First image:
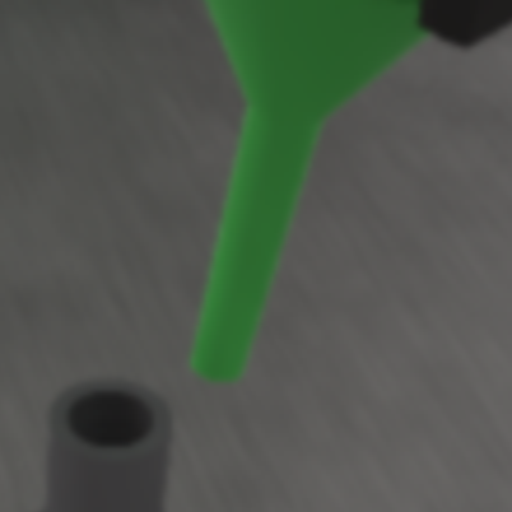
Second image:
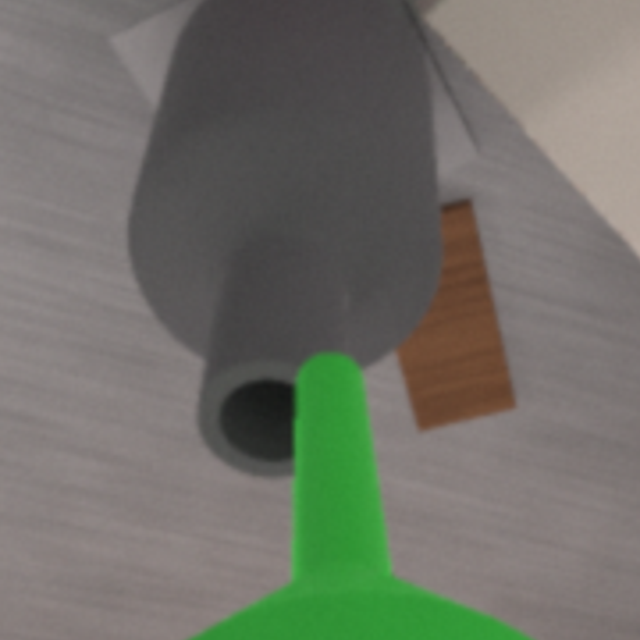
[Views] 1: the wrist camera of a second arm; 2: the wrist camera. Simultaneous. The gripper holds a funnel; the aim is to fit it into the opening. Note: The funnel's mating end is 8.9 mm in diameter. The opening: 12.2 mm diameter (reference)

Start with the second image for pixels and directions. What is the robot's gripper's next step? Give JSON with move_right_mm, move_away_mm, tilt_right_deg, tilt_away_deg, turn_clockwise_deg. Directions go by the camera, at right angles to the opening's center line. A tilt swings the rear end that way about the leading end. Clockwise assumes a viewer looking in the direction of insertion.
{"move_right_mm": -6.3, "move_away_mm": 12.5, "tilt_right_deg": -3, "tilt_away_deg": 7, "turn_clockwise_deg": 0}
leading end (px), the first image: (217, 366)
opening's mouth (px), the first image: (110, 418)
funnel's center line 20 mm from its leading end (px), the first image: (250, 241)
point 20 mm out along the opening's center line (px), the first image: (116, 302)
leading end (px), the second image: (330, 382)
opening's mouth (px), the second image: (270, 421)
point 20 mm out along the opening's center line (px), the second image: (260, 533)
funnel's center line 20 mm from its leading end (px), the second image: (336, 483)
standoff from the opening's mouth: 8.8 mm
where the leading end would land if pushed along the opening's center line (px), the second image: (332, 337)
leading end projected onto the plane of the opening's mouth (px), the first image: (211, 415)
